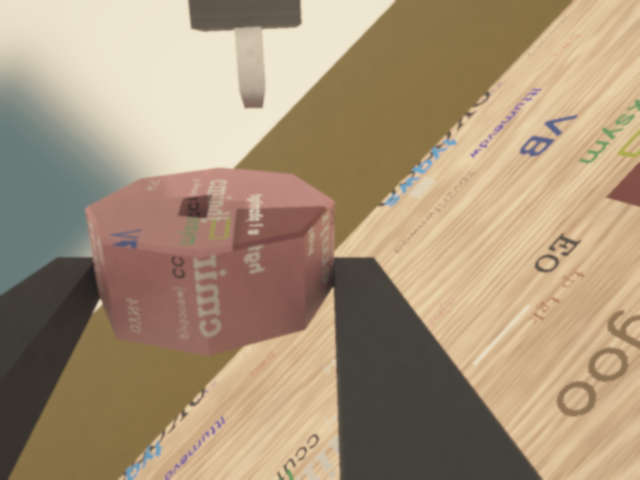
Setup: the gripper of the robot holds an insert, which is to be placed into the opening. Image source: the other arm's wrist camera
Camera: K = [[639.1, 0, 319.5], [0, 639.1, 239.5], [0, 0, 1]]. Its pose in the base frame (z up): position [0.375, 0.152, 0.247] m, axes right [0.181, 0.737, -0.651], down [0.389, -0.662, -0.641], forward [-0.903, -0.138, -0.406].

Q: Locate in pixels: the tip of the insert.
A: (254, 106)

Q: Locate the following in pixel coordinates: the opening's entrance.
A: (194, 206)

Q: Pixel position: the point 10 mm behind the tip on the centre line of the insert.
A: (249, 40)

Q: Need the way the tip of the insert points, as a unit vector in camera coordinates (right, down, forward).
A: [0.04, 0.96, 0.29]

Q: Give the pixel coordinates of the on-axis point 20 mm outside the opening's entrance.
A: (183, 79)

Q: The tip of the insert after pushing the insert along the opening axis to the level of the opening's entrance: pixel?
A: (258, 195)

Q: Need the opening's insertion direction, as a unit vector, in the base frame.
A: [0.00, -0.66, -0.75]

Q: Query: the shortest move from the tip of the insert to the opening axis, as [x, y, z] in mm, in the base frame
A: [2.9, -7.9, 6.9]

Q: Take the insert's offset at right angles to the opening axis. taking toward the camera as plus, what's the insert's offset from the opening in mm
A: -3 mm

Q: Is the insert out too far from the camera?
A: Yes

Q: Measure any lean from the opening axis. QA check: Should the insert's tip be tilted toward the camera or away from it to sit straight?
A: The tip should be tilted 7° away from the camera.

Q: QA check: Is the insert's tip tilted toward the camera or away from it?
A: The tip is tilted 7° toward the camera.

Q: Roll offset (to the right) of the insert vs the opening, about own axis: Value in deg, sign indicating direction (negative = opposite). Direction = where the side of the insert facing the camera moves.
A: 0
